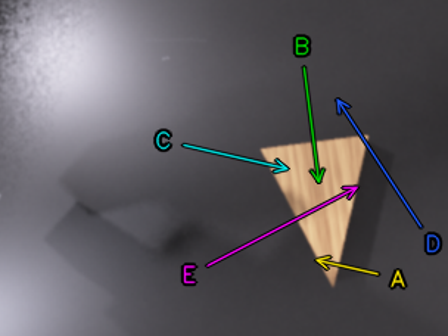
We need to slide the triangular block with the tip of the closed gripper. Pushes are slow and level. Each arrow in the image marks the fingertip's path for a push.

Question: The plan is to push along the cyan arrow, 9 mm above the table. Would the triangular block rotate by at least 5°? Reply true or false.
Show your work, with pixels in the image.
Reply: The push goes from (183, 145) to (286, 168).
In the image, it goes mostly right.
The center of mass is at (321, 191).
The push's line passes above the center of mass.
Pushing right, above the center of mass, turns it clockwise.
Answer: true
